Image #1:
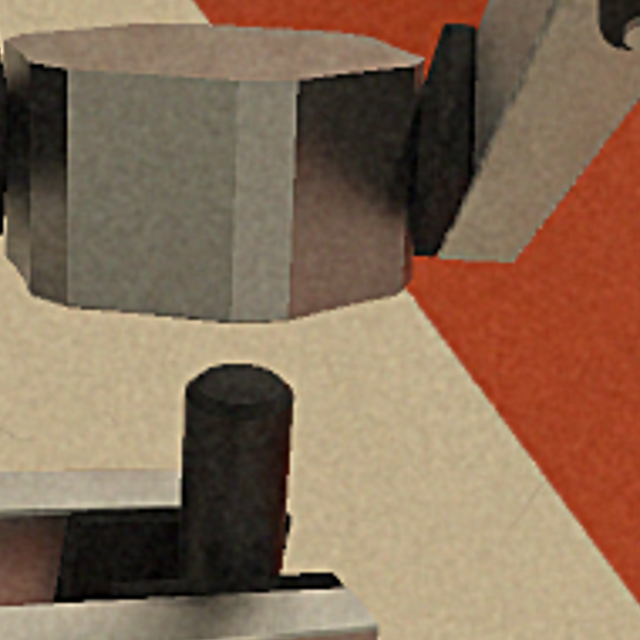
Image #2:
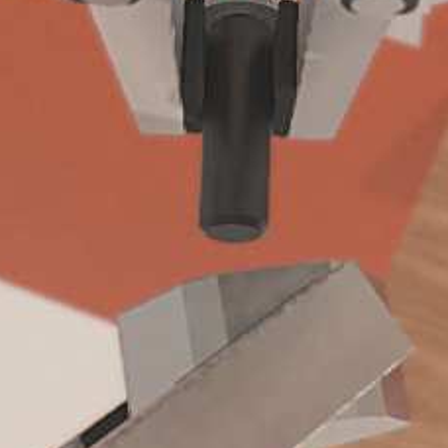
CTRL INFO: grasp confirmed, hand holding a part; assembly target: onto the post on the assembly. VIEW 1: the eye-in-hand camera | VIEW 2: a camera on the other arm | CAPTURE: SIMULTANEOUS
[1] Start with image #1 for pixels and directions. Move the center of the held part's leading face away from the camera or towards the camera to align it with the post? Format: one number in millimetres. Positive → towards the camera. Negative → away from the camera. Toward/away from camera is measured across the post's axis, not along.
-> 1
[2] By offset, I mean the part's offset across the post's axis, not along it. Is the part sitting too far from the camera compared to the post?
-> Yes
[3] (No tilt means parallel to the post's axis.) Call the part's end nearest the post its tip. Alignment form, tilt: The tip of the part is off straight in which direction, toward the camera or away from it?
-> The tip is off straight by 12° toward the camera.
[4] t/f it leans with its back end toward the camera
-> false
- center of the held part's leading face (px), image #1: (205, 271)
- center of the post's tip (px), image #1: (240, 383)
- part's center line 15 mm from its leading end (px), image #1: (210, 72)
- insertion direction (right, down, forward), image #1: [-0.04, 0.86, 0.50]
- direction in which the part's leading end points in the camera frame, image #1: [-0.02, 0.95, 0.32]
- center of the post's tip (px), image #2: (233, 234)
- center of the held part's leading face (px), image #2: (250, 300)
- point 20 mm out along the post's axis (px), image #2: (227, 399)
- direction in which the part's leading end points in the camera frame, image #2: [-0.16, -0.95, 0.25]
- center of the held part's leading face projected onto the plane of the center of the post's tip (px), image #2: (253, 228)
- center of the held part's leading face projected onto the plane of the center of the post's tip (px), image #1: (200, 374)
